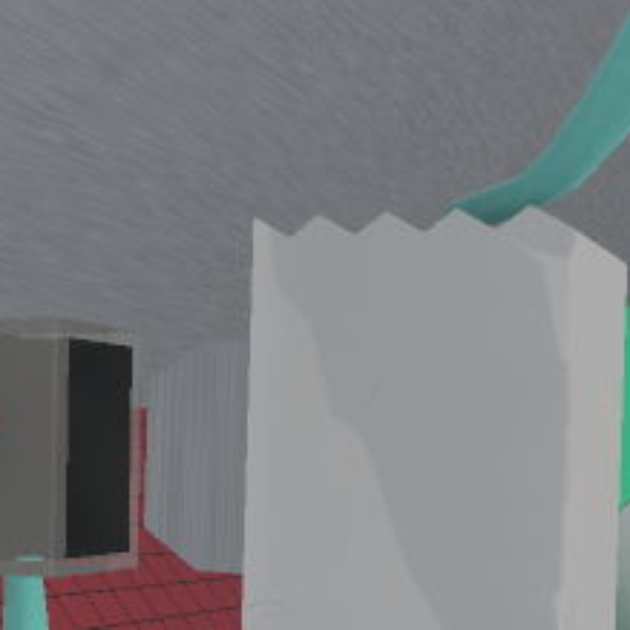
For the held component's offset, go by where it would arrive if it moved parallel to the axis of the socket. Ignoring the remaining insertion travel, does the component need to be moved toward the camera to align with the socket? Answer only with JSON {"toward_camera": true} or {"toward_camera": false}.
{"toward_camera": false}

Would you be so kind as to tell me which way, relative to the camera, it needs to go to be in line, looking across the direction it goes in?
Away from the camera
